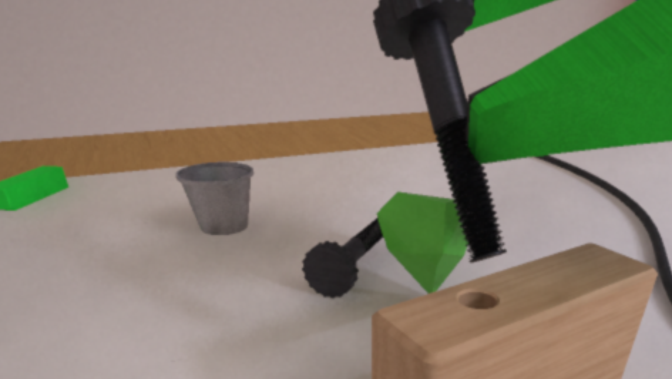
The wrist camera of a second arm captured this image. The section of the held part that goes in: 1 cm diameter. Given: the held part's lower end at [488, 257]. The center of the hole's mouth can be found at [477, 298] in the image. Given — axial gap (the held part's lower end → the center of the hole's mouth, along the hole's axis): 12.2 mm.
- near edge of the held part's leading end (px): [485, 258]
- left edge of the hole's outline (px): [458, 296]
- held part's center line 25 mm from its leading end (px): [462, 160]
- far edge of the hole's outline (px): [479, 289]
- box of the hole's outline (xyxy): [458, 289, 497, 308]
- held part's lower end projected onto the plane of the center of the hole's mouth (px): [482, 300]
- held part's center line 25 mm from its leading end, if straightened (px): [502, 154]
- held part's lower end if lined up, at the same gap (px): [483, 256]
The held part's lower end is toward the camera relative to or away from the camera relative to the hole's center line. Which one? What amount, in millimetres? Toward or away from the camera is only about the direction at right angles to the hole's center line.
1 mm toward
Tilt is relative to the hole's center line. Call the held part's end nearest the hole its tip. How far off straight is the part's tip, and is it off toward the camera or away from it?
26°, toward the camera
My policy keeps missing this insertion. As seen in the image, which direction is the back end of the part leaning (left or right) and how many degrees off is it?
Left, 22 degrees
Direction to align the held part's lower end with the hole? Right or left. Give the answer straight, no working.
left
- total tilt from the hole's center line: 34 deg
